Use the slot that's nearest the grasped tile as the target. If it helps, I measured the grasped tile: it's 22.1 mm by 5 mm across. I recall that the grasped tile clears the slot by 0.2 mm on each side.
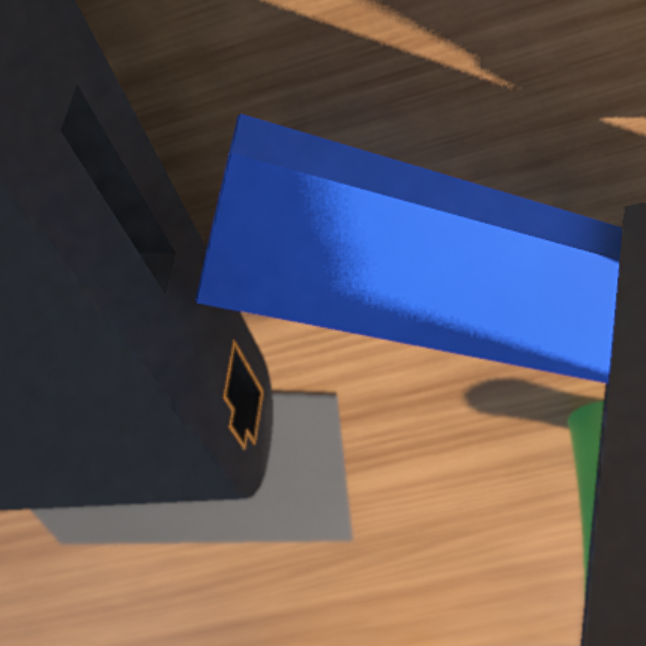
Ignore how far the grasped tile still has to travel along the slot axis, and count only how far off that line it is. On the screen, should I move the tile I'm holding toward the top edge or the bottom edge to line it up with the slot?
top

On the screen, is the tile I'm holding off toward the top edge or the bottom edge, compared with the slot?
bottom

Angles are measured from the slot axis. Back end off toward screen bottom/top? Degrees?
Toward screen bottom, 15°

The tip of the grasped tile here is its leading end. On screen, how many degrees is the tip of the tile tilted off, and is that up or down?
15°, up

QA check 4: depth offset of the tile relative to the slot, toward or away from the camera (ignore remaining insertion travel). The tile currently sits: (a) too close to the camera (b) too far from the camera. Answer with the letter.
b

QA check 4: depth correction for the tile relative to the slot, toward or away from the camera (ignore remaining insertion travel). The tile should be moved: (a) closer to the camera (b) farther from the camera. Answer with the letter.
a

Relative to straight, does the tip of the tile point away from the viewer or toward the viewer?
toward

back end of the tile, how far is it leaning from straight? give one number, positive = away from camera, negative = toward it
+18°
